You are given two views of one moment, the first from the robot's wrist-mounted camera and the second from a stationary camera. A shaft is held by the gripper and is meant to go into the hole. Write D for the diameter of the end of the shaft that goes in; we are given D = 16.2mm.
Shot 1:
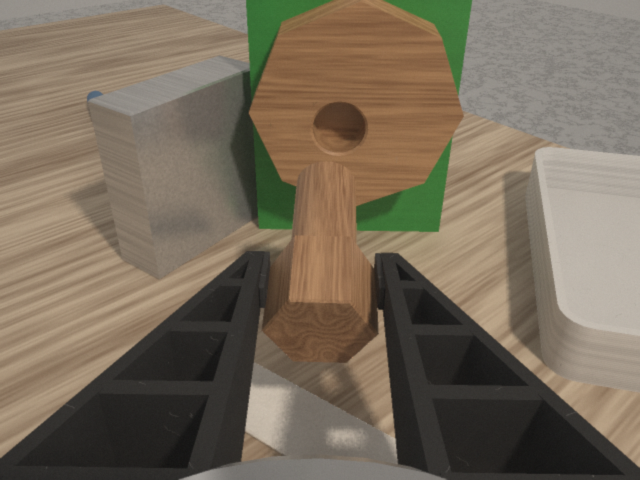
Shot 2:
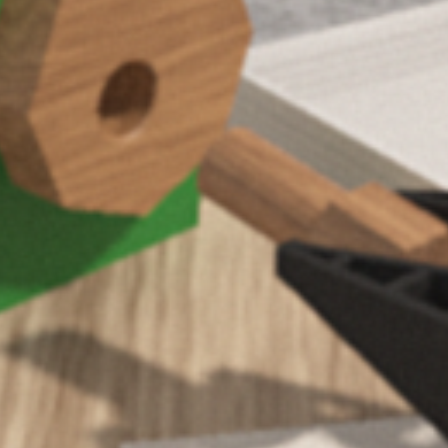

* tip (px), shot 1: (326, 185)
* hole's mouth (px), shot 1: (339, 129)
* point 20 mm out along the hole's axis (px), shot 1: (339, 157)
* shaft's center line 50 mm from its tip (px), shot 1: (319, 331)
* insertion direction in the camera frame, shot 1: [0.02, -0.56, 0.83]
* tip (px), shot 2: (225, 162)
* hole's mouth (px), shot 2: (128, 100)
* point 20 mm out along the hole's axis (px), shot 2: (197, 127)
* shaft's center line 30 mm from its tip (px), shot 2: (335, 234)
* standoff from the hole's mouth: 31 mm
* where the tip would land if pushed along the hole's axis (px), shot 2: (115, 118)
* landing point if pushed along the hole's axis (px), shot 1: (327, 137)
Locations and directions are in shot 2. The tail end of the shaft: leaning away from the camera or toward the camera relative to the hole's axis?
away
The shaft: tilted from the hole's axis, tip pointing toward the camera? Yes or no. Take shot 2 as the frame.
yes
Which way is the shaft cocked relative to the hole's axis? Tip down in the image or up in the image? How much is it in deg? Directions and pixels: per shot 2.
up, 9°
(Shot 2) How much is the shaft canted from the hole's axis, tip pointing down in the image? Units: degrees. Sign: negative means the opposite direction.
-9
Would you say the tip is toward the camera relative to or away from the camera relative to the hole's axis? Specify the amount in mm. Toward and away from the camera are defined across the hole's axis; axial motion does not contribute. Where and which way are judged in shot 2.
toward, 2 mm
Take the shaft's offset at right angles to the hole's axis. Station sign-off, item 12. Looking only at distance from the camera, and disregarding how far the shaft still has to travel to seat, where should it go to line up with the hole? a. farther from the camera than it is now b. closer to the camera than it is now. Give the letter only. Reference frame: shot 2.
a
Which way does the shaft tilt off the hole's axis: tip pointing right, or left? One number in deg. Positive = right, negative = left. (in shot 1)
1
